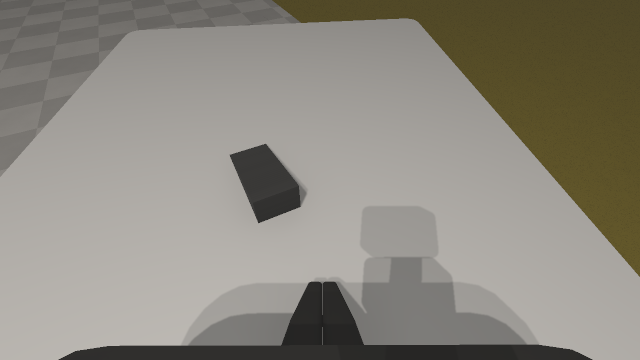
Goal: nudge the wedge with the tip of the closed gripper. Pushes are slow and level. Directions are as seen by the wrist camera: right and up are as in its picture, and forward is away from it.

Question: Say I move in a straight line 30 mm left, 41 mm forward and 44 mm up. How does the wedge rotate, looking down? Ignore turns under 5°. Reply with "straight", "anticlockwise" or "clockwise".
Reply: straight

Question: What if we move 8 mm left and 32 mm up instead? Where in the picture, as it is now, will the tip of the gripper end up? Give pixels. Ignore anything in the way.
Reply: (306, 230)

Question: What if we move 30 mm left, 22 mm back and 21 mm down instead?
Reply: (255, 358)
